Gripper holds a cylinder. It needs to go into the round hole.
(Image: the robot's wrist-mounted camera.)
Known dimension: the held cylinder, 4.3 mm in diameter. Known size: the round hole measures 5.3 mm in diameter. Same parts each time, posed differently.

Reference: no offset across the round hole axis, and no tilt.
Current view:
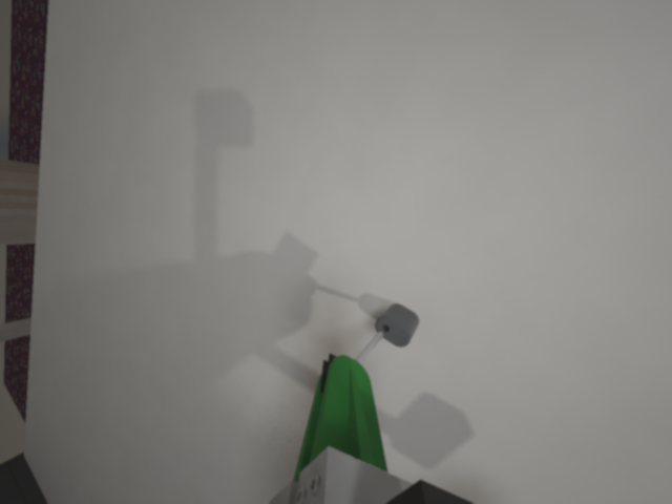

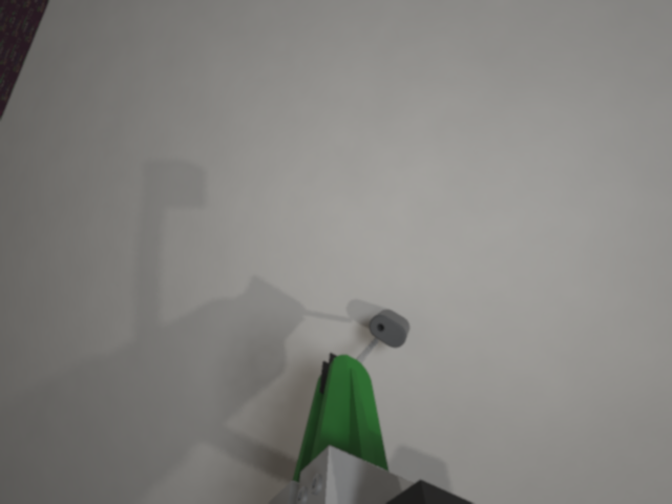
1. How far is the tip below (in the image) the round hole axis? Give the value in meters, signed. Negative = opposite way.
0.0092

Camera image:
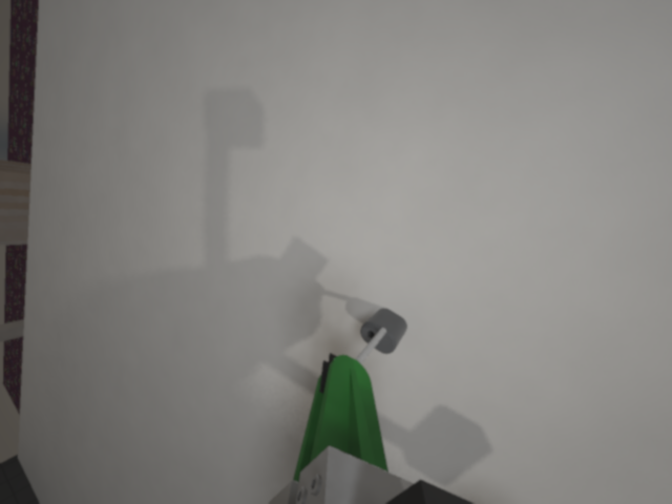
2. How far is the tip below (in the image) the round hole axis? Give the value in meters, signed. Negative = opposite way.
-0.0049

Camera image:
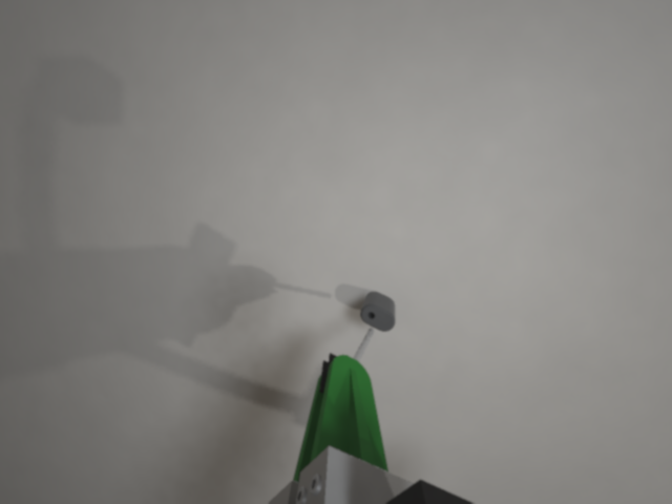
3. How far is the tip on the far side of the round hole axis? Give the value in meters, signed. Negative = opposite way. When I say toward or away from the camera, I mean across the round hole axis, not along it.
0.0045

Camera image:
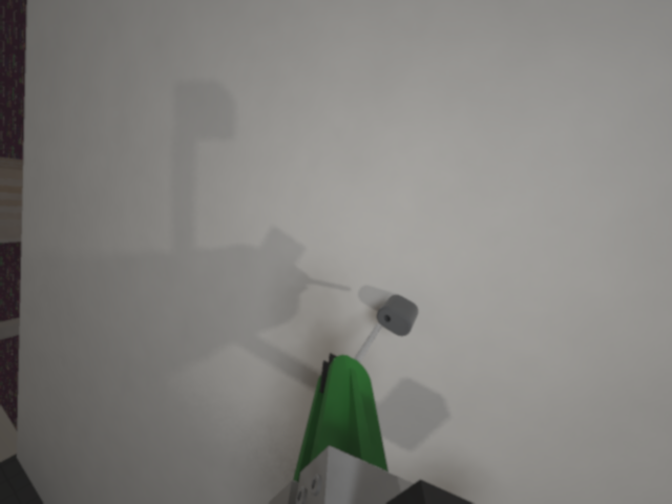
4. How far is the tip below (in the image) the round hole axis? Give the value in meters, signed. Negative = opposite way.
-0.0008

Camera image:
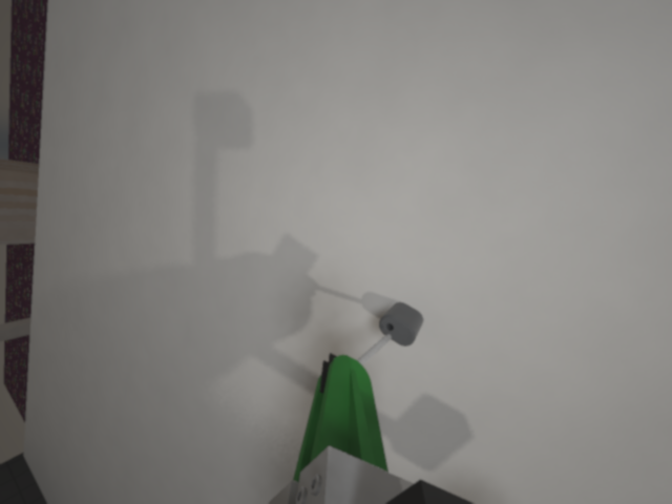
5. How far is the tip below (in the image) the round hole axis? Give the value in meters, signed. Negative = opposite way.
0.0024

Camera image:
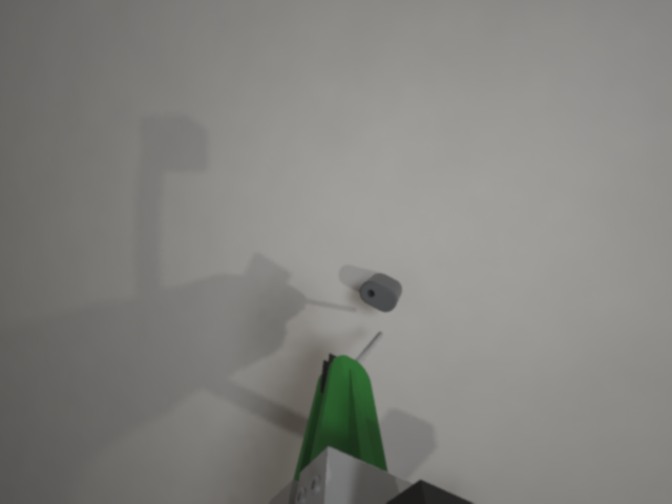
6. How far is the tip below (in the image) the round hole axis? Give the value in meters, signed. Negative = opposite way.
0.0280

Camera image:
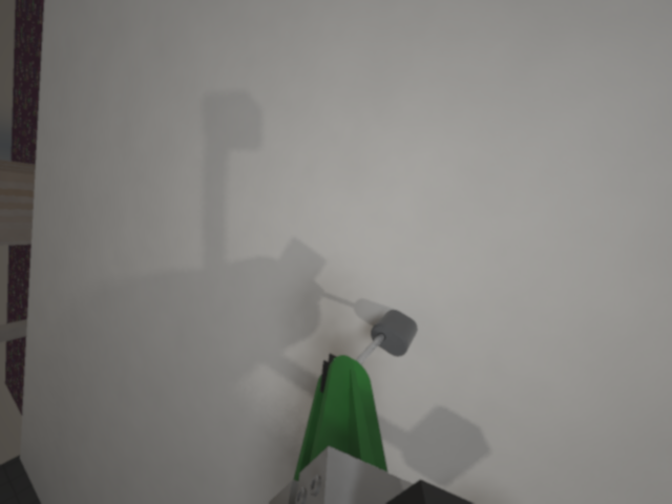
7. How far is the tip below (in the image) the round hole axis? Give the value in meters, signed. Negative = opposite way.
-0.0002
